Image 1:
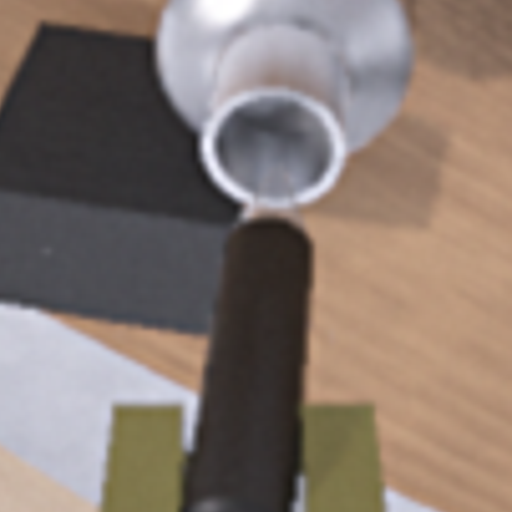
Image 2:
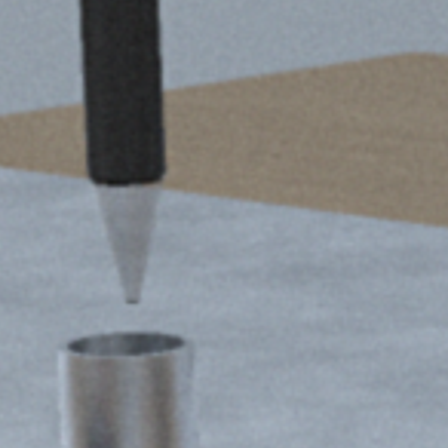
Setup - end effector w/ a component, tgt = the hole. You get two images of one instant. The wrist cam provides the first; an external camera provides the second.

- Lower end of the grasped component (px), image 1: (278, 170)
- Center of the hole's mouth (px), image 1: (273, 149)
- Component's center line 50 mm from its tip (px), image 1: (252, 394)
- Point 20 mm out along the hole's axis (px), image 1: (264, 222)
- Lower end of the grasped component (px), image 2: (132, 302)
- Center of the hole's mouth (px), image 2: (126, 344)
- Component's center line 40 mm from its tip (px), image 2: (121, 59)
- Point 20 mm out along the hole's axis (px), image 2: (120, 223)
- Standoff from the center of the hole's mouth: 0.69 cm
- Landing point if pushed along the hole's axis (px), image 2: (134, 343)
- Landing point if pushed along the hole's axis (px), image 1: (281, 146)
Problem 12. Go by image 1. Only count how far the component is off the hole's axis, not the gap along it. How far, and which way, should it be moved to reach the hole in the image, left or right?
1.3 mm left
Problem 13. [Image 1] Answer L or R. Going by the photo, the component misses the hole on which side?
R
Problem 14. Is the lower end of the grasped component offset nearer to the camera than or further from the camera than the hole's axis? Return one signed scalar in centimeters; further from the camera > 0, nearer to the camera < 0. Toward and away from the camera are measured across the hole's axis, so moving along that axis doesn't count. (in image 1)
-0.06
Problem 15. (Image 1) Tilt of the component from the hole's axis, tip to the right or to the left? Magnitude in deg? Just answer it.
0°
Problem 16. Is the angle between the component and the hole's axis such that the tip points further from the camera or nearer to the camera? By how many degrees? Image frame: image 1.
0°
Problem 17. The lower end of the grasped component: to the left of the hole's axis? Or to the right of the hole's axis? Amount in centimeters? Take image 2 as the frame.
Right, 0.14 cm
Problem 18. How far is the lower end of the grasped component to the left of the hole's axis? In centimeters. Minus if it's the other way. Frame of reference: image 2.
-0.14
